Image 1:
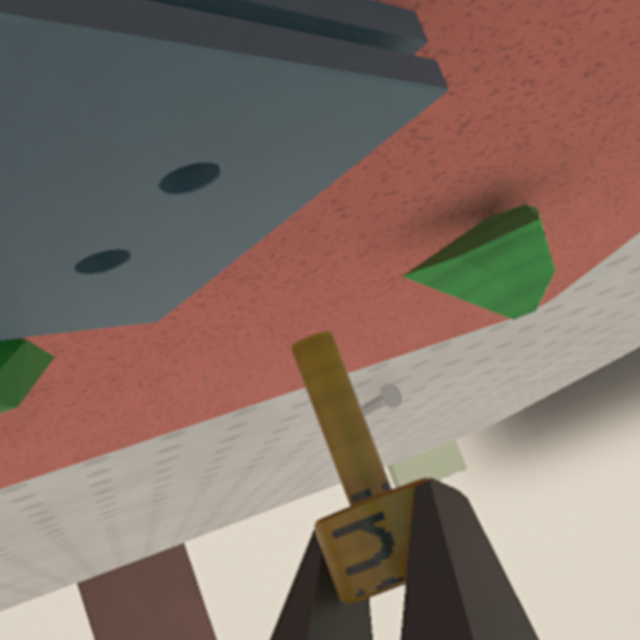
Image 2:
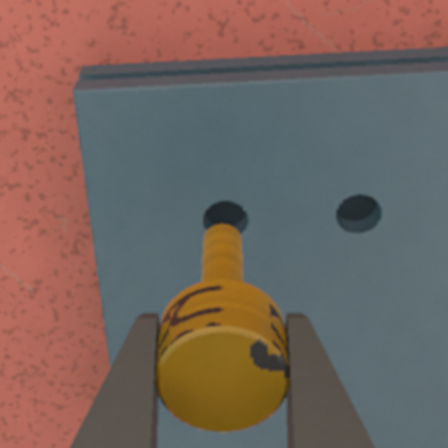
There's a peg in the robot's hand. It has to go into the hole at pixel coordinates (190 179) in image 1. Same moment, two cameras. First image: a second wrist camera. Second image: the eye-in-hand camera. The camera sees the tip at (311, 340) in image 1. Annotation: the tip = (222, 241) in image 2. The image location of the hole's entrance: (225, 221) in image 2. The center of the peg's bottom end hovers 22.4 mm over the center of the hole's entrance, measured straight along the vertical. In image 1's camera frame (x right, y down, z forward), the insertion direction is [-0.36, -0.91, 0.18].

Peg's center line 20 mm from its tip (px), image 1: (369, 492)
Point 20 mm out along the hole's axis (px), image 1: (245, 330)
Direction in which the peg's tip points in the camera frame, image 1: [-0.36, -0.91, 0.18]
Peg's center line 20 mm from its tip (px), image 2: (222, 325)
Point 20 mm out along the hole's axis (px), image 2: (226, 287)
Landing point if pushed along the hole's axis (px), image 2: (222, 171)
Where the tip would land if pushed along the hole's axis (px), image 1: (250, 180)

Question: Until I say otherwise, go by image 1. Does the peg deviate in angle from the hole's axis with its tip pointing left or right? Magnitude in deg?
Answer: 0.0°

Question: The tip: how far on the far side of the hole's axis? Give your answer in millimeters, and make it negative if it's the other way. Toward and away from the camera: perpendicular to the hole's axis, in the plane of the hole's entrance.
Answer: 7

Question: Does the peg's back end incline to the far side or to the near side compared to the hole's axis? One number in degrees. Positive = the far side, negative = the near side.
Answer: 0.0
